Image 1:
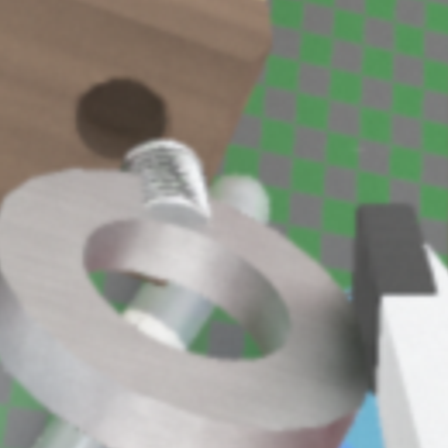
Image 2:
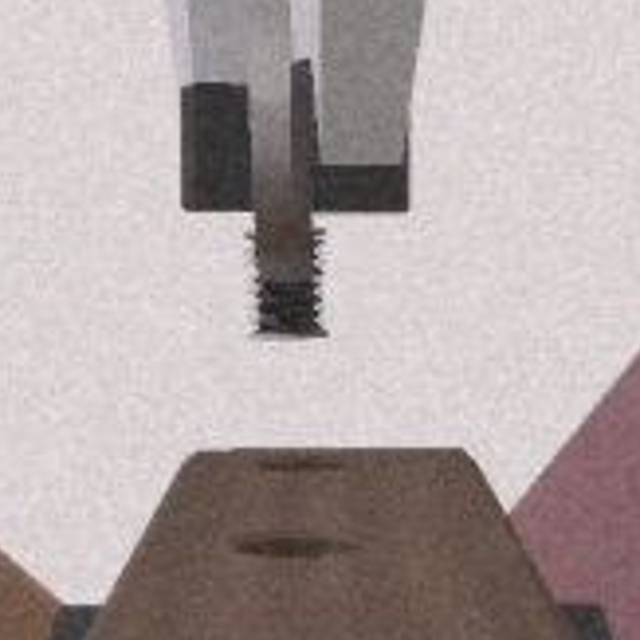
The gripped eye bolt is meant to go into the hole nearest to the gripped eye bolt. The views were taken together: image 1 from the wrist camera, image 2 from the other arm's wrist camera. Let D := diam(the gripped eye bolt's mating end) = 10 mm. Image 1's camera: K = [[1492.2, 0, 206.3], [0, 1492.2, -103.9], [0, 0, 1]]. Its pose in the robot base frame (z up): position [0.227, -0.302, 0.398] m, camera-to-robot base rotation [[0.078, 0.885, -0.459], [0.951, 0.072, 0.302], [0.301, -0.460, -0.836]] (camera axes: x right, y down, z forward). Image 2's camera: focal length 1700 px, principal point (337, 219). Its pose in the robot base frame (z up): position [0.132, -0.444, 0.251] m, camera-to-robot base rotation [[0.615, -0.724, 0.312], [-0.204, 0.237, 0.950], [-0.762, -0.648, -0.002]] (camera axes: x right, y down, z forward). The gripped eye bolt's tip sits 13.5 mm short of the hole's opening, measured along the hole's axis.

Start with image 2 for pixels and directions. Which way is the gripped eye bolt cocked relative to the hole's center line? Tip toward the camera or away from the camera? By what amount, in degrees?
toward, 4 deg
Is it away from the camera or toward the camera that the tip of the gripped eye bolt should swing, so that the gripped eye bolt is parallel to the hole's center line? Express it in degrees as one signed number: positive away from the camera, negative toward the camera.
4
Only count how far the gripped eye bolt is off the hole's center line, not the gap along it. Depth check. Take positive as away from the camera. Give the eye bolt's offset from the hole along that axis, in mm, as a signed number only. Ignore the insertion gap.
+4.5
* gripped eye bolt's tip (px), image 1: (160, 178)
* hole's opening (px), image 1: (120, 122)
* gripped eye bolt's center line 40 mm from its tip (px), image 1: (187, 416)
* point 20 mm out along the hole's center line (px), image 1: (113, 210)
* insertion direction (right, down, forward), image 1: [-0.02, -0.32, 0.95]
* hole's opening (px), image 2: (305, 463)
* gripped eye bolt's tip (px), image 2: (288, 338)
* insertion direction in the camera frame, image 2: [0.00, 1.00, 0.01]
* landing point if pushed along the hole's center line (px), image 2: (289, 457)
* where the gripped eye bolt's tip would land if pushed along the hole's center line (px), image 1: (161, 121)
